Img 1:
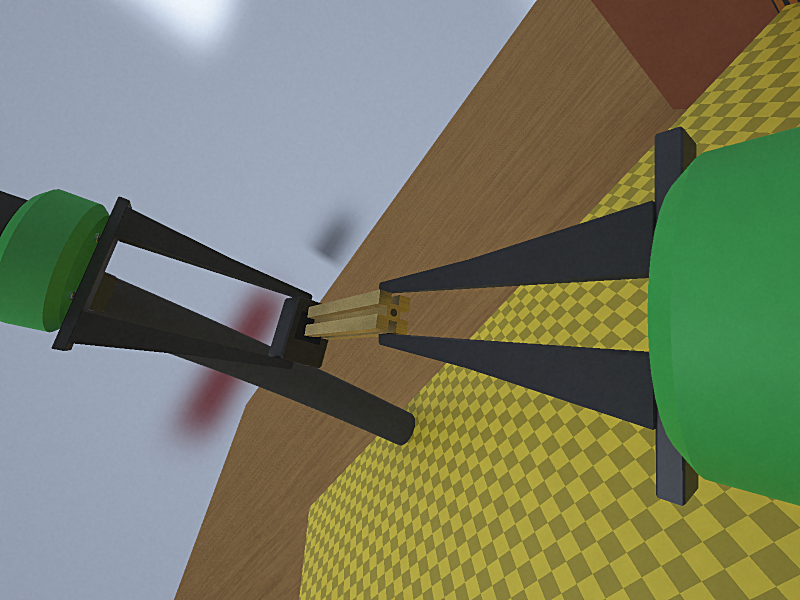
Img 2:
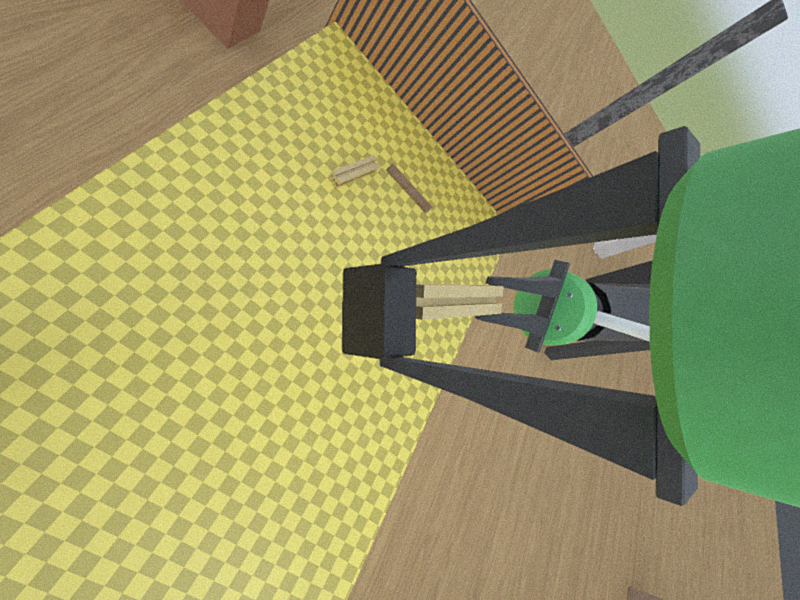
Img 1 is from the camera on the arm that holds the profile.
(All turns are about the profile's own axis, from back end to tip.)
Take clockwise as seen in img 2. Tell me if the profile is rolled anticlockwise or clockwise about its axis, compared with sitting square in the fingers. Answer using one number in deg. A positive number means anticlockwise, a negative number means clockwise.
11

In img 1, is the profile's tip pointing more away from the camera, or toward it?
away

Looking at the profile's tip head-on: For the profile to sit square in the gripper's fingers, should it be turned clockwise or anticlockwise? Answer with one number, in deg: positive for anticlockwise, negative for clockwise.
-11
